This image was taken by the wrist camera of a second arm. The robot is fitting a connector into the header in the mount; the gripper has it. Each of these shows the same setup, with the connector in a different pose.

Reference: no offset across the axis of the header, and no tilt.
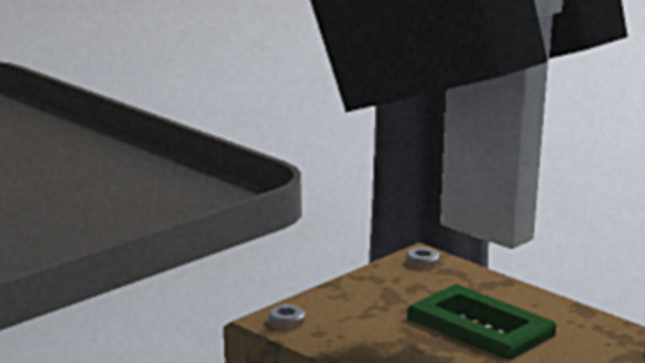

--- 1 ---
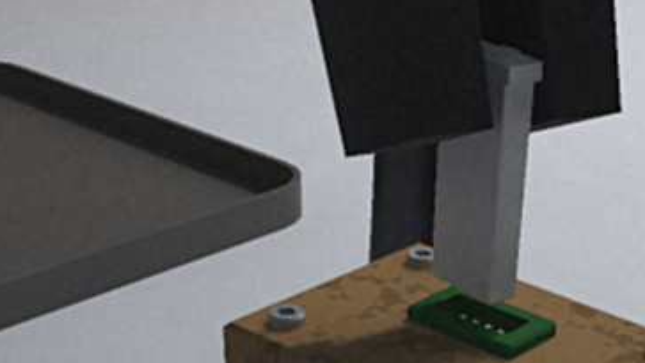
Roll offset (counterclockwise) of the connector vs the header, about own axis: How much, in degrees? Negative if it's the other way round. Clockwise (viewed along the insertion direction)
-11
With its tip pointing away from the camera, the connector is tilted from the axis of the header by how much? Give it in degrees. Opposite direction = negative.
-1
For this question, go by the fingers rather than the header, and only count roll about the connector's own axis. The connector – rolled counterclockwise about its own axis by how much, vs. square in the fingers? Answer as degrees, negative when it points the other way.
13
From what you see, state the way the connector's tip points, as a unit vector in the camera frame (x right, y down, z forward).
[-0.05, 0.86, 0.51]

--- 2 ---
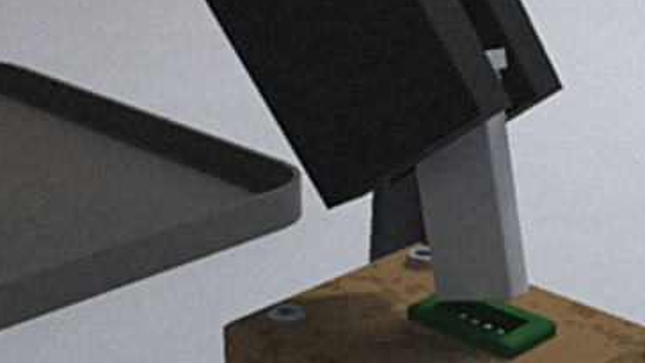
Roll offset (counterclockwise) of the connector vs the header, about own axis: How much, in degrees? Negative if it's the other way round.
6
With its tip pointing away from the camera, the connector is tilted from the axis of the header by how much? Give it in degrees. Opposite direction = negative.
-13
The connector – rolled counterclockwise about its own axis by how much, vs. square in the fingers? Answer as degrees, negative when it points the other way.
-8
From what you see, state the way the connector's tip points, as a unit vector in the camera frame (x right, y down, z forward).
[0.15, 0.94, 0.30]

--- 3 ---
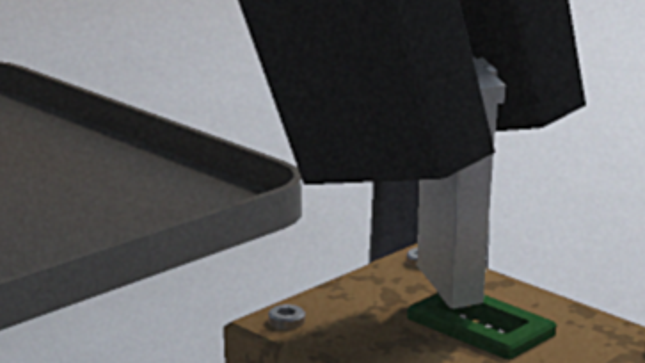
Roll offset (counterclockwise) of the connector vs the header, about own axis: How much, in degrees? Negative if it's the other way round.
-26
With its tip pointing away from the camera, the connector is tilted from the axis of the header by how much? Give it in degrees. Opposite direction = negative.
7
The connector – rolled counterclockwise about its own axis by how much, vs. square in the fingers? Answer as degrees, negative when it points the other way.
-26
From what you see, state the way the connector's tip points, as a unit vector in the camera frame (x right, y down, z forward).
[-0.04, 0.78, 0.62]

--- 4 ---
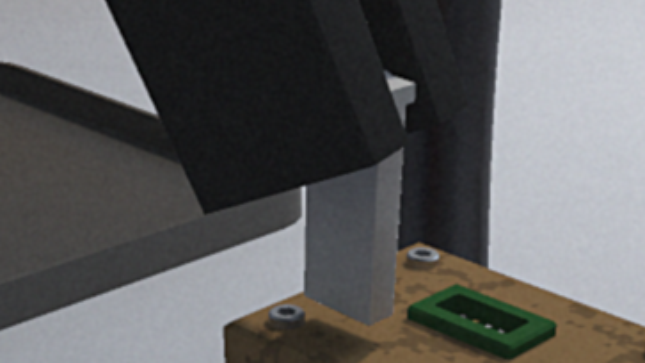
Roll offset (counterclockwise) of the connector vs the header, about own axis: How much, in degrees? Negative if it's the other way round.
0
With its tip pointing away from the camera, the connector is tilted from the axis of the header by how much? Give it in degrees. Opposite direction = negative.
1
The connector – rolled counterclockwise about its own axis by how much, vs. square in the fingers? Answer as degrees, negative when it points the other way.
-16
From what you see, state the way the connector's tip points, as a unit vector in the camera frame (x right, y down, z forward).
[-0.08, 0.84, 0.54]

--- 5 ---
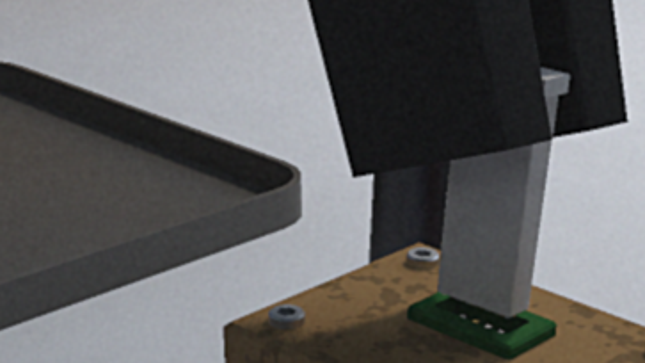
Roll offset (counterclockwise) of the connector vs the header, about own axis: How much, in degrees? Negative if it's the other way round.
3
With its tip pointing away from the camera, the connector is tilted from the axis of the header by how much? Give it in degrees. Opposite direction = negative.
-4
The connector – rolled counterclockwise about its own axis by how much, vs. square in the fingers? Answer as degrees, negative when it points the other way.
3
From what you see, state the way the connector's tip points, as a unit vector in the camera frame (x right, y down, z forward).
[-0.10, 0.88, 0.46]
